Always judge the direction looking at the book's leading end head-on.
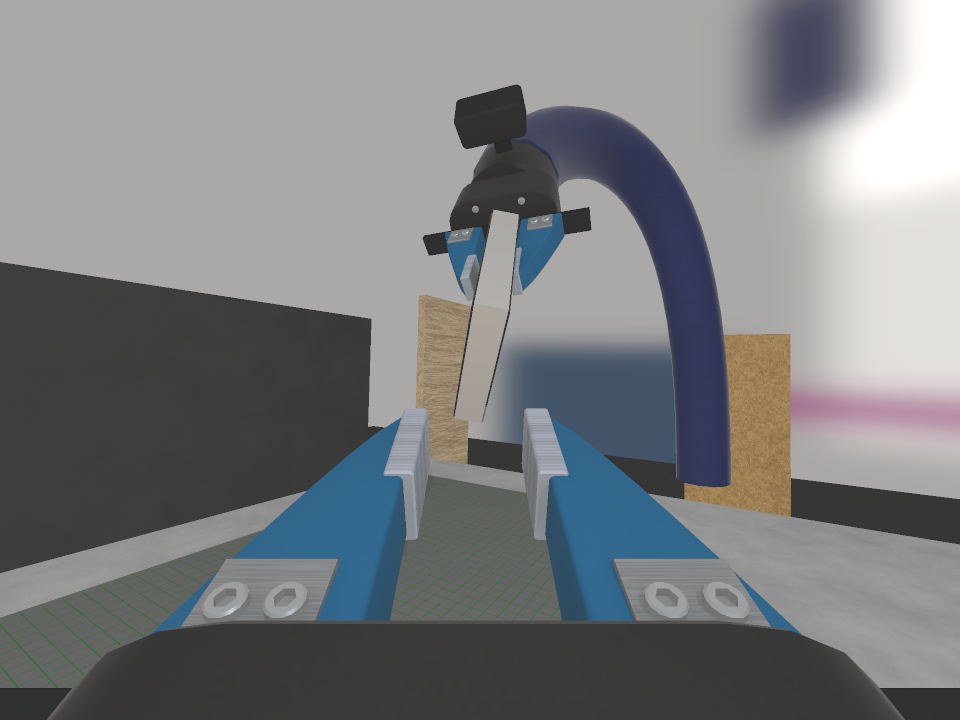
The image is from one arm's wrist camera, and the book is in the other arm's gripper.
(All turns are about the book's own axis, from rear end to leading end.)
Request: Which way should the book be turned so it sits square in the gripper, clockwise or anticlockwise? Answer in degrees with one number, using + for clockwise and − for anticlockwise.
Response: -23
